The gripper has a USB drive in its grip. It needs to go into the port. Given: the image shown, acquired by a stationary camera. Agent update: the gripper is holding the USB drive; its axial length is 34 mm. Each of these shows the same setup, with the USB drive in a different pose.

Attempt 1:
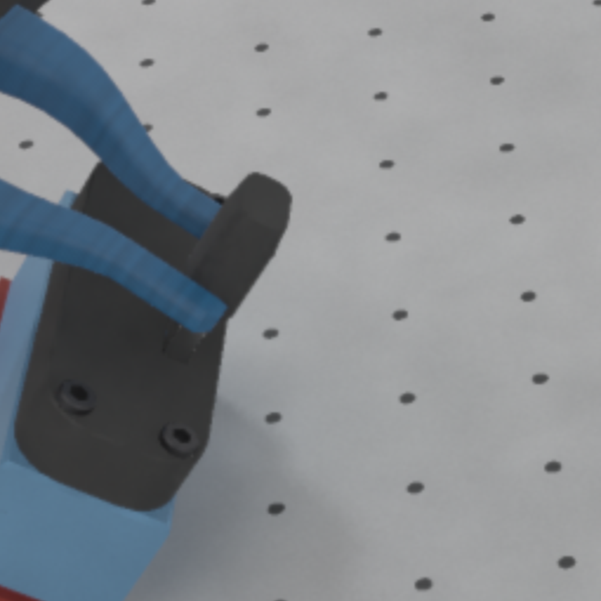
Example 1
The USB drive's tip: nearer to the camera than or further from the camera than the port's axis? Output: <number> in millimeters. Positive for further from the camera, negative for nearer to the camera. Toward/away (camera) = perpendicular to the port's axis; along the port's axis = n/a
0
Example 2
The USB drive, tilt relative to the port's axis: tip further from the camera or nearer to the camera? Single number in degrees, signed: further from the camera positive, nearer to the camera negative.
0

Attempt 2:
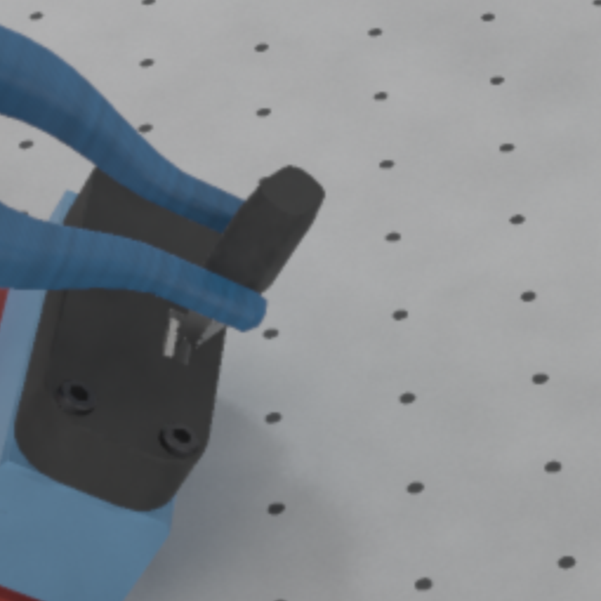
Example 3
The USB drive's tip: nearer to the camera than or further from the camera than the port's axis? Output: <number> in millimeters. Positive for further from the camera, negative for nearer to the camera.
-1
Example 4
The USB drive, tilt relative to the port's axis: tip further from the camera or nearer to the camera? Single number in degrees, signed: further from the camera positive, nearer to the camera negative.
0

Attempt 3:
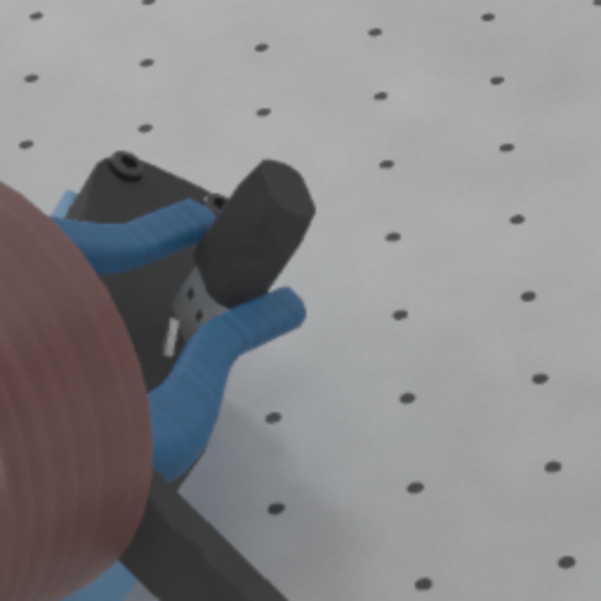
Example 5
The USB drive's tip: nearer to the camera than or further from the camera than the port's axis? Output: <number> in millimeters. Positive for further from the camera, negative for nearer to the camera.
-4
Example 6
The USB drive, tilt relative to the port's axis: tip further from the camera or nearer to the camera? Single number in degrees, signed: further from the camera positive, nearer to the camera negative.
-4

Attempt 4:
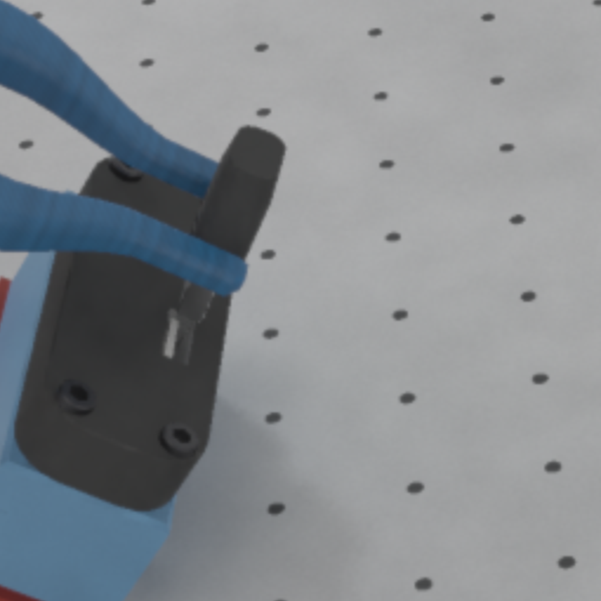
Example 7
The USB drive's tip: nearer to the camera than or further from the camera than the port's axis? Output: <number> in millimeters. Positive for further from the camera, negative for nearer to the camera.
5
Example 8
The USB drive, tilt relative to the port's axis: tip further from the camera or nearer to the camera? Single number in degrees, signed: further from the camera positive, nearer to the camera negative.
2

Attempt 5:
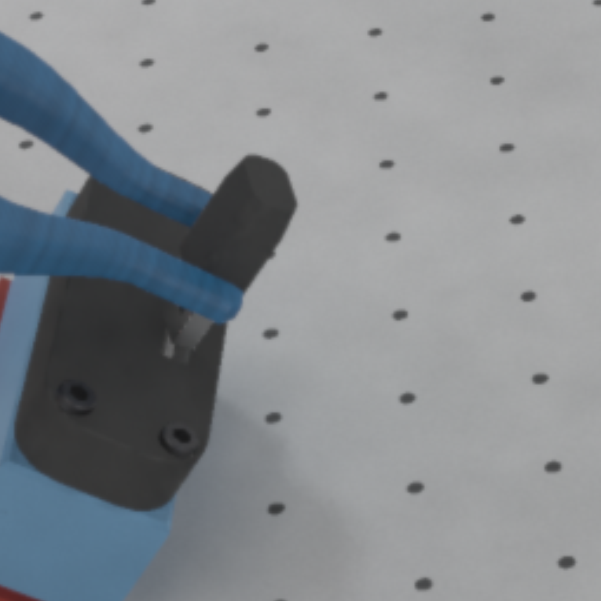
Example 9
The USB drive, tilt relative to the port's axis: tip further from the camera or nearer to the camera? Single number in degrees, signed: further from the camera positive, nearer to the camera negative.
-4

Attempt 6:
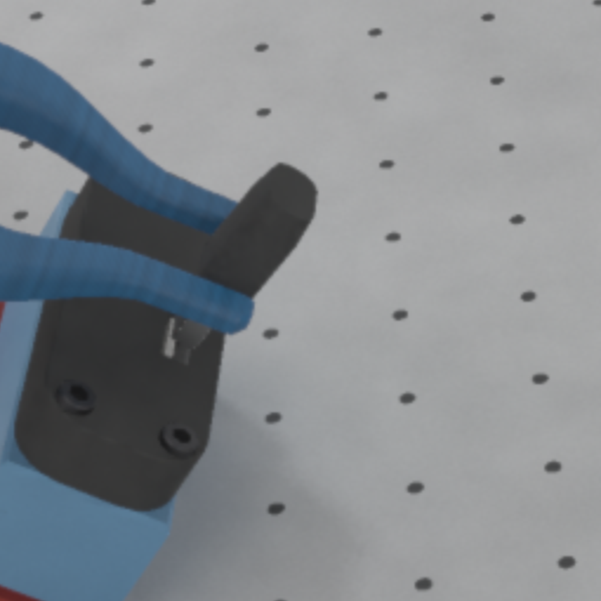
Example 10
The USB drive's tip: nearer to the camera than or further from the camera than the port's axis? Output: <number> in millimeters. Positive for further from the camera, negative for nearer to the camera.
-2
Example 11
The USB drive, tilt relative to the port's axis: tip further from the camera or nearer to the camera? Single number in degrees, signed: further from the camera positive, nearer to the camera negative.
-4
